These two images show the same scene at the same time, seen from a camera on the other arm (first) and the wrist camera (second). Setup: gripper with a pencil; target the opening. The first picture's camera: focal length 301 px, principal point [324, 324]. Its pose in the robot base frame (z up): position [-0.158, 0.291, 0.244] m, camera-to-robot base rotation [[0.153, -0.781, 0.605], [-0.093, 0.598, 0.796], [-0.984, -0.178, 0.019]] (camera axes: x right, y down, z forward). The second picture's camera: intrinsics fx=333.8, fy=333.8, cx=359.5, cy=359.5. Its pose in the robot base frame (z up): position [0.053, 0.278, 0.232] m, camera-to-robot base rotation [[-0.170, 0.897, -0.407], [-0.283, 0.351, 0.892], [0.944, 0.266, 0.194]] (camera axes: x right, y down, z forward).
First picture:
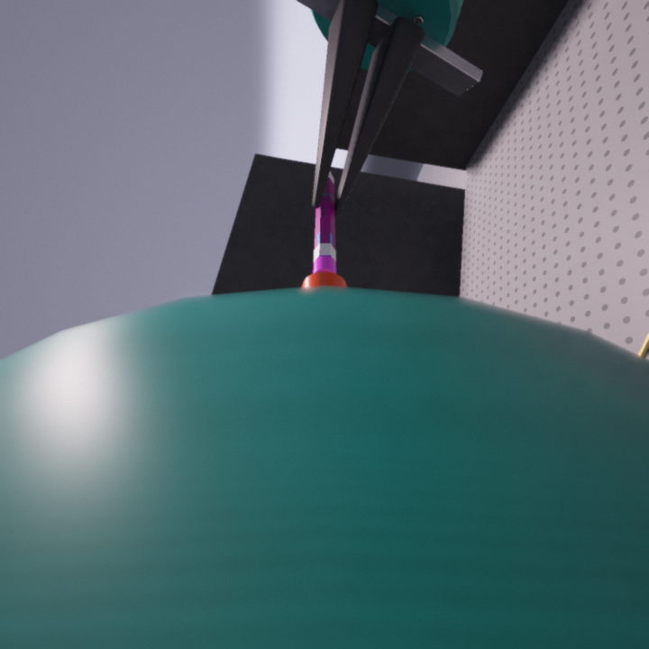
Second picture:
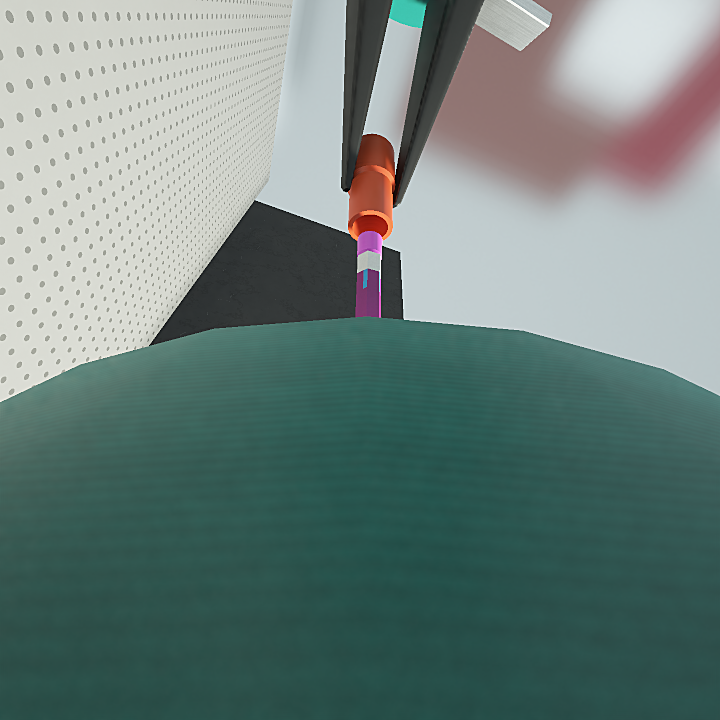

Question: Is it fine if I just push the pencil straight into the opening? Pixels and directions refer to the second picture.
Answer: Yes. It's lined up and straight, so guide it straight in.
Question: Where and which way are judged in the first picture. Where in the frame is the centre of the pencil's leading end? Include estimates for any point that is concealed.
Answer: [324, 278]
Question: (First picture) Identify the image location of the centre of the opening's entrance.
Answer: [324, 287]
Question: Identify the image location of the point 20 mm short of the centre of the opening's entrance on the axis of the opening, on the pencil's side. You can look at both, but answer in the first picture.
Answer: [324, 258]
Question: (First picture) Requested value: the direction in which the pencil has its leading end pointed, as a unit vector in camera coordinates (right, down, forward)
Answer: [-0.01, 0.80, -0.60]
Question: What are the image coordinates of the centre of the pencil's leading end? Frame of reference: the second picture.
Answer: [370, 238]
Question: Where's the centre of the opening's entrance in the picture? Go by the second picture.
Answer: [370, 228]
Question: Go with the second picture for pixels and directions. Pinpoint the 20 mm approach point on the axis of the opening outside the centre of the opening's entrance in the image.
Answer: [369, 264]
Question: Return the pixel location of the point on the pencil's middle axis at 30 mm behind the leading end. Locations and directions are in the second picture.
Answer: [368, 296]
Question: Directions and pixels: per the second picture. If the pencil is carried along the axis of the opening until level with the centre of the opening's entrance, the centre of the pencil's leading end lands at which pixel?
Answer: [370, 228]
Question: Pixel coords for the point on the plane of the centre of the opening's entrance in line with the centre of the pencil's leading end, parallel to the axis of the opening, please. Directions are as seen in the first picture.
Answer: [324, 287]
